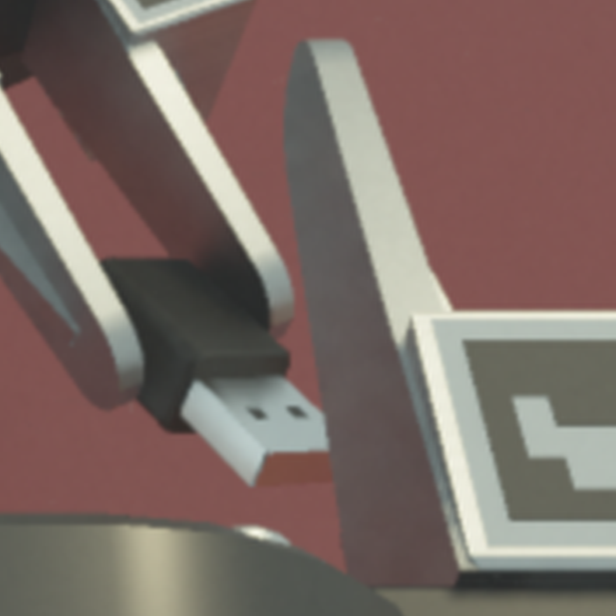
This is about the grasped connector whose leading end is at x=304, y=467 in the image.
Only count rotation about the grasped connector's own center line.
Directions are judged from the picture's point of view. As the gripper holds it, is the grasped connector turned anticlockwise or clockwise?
Clockwise
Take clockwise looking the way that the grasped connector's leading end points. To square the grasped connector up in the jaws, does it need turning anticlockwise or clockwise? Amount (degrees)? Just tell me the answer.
Clockwise, 24.6°
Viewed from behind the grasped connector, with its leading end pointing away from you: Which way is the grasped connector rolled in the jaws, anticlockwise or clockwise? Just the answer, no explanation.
Anticlockwise
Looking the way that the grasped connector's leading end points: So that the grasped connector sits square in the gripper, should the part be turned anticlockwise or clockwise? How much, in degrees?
Clockwise, 24.6°
